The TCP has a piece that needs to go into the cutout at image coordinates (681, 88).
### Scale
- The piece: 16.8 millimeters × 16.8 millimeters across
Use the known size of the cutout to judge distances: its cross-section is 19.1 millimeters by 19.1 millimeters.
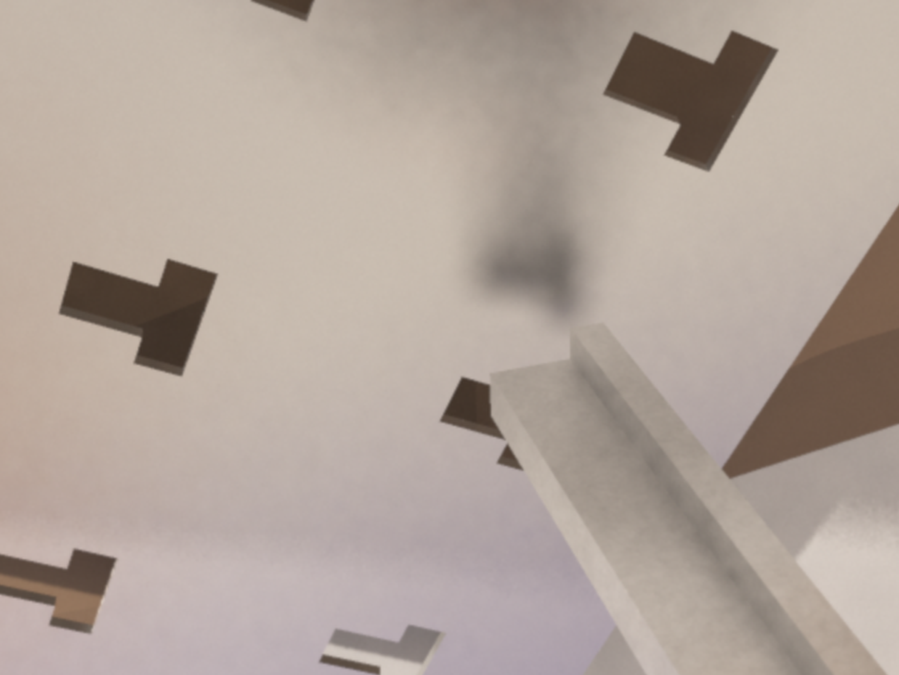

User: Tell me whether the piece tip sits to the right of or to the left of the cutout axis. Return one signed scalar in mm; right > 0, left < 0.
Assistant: -28.9
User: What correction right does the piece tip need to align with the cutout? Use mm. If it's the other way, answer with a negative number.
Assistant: 28.9
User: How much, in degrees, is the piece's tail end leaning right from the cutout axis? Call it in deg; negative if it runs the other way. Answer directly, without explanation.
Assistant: 14
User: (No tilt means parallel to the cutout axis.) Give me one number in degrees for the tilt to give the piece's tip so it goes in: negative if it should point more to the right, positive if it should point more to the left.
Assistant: -14°
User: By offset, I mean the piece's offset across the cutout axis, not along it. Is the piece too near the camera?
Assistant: No
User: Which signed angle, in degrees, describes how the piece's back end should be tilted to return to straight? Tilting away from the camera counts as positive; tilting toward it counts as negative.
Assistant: +2°
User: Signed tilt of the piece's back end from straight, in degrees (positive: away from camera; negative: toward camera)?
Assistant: -2°
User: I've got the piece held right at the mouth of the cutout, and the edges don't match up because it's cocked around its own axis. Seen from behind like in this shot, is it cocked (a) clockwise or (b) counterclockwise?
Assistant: b
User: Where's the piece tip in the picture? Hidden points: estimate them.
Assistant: (546, 384)
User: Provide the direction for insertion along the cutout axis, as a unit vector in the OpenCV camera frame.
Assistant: [-0.10, -0.65, 0.75]
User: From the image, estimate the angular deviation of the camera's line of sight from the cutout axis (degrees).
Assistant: 28°
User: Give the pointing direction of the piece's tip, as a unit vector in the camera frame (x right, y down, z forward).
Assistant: [-0.32, -0.54, 0.78]
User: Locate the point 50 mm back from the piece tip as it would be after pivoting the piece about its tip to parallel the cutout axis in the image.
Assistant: (597, 644)
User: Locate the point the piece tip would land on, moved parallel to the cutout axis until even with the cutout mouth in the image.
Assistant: (536, 328)
